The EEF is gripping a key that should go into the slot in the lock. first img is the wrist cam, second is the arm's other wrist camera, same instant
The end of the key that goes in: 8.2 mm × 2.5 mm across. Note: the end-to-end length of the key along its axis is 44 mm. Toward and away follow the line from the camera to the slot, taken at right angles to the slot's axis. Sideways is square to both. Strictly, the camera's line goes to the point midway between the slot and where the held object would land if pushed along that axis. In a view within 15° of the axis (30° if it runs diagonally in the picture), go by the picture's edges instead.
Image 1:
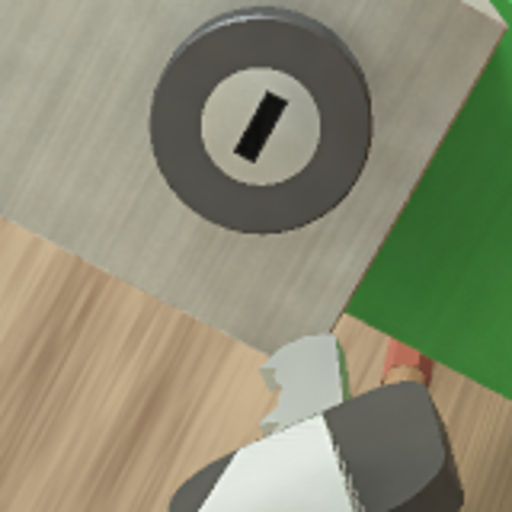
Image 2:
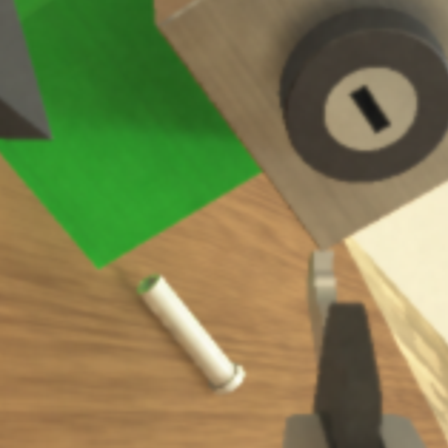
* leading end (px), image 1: x=299, y=352
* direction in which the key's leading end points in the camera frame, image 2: [0.05, -0.64, 0.77]
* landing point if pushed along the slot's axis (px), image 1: x=306, y=229
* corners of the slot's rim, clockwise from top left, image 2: x=348, y=93, x=365, y=83, x=392, y=124, x=375, y=134
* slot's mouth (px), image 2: x=370, y=109

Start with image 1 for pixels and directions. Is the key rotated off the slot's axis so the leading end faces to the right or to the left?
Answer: left

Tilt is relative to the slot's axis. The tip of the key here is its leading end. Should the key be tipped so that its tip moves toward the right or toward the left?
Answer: Its tip should move toward the right.
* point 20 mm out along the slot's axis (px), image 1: x=252, y=163

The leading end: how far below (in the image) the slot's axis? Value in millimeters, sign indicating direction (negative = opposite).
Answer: 13

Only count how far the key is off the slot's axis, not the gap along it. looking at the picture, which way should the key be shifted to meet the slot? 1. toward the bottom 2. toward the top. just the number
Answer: 2
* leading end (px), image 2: x=318, y=261
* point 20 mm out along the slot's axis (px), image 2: x=391, y=172
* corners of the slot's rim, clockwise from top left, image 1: x=267, y=89, x=289, y=101, x=254, y=163, x=232, y=152

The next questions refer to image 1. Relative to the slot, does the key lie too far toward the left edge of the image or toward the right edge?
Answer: It lies too far toward the right edge.

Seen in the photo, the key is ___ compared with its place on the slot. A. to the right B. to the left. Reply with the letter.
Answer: A
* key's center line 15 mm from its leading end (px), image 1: x=303, y=412
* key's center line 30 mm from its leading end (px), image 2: x=341, y=407
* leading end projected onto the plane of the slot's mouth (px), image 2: x=282, y=106
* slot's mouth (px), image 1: x=260, y=127

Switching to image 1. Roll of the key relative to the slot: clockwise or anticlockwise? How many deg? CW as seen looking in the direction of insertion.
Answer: clockwise, 36°

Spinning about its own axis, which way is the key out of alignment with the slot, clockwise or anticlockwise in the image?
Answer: It's out clockwise.
